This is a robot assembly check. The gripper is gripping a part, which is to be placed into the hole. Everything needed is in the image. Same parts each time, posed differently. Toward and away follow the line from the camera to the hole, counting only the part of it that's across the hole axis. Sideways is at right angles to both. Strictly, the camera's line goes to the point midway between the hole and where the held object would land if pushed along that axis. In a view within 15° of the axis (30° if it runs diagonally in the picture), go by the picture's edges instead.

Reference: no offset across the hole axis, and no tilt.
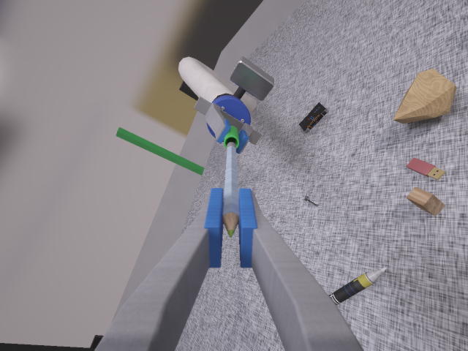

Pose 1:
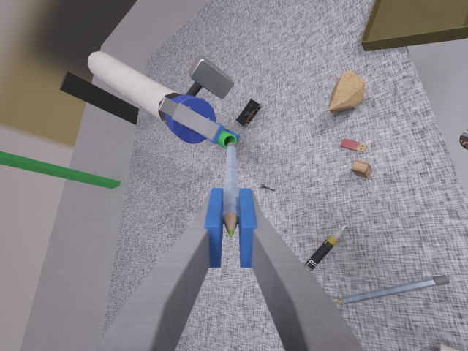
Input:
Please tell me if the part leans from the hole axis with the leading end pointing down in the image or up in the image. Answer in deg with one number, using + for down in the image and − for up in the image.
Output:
-13

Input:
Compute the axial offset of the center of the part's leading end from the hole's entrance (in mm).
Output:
13.0 mm

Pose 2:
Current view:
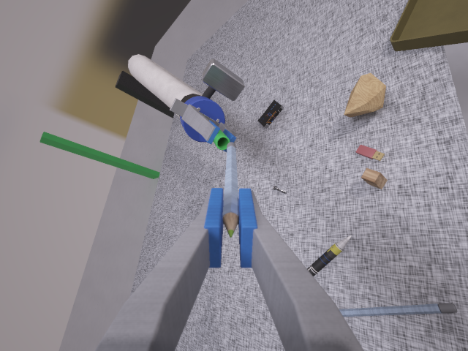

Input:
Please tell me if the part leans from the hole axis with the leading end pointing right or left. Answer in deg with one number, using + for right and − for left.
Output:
+15

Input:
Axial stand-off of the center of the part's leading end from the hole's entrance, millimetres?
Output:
Unclear at this size: roughly 18 to 45 mm. A closer look would settle it.

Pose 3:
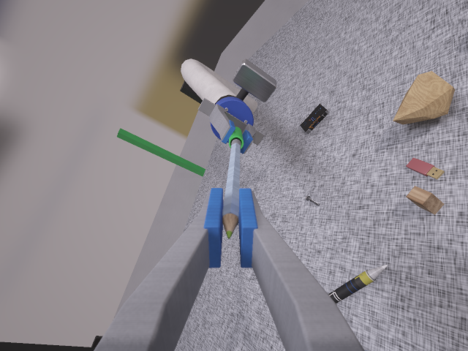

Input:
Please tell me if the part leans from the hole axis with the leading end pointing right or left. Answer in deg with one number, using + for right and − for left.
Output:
+2

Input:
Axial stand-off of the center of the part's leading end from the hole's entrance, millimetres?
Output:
Unclear from nearly end-on: roughly 9 to 34 mm. A look from the side would help.

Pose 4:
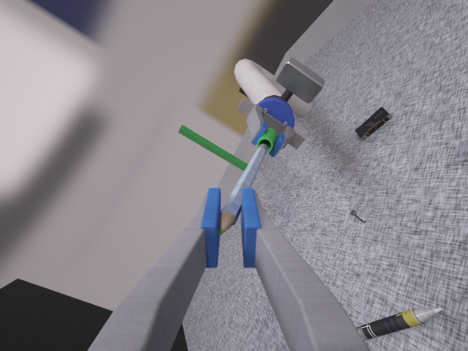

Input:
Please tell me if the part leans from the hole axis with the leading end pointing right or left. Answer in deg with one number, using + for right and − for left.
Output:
0

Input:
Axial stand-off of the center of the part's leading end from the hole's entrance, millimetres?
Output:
Unclear at this size: roughly 1 to 25 mm. A closer look would settle it.

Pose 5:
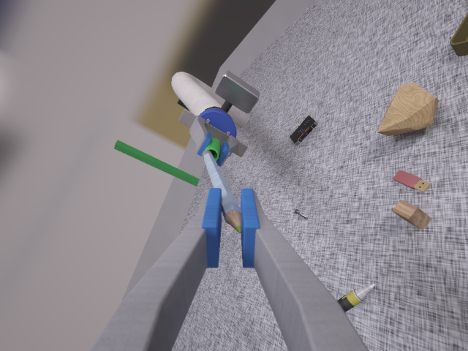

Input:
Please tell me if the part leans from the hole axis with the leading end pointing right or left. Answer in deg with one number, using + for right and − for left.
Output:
-11

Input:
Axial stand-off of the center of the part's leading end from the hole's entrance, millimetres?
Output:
Unclear at this size: roughly 0 to 21 mm. A closer look would settle it.
